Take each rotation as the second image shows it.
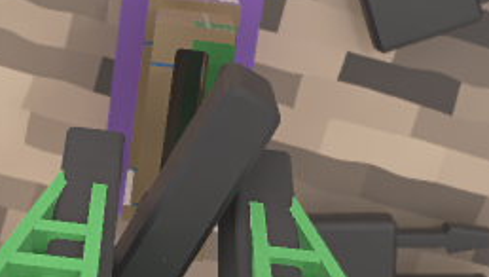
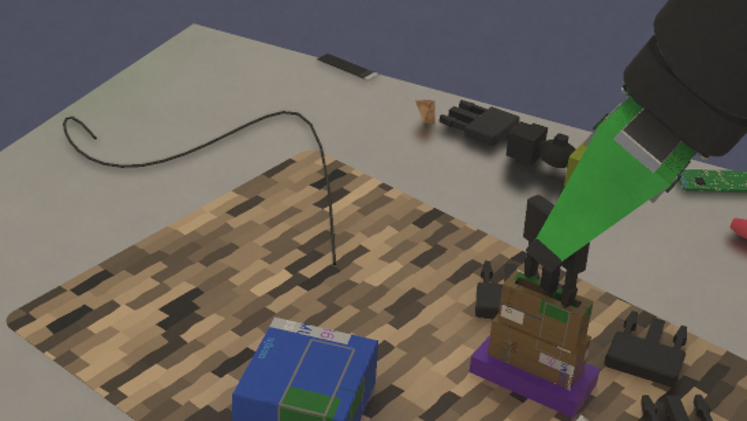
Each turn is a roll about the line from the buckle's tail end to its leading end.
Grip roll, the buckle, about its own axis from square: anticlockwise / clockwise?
Clockwise
